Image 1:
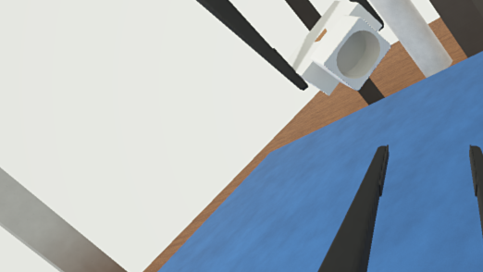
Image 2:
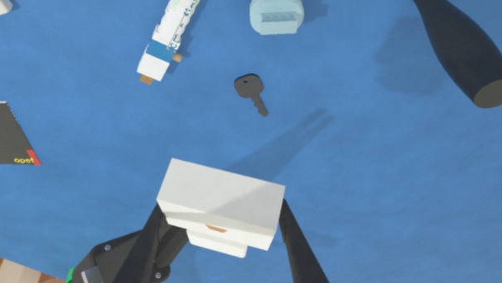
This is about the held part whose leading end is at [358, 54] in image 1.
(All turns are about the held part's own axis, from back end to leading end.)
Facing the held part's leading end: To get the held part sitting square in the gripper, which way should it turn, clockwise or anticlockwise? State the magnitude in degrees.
clockwise, 15 deg
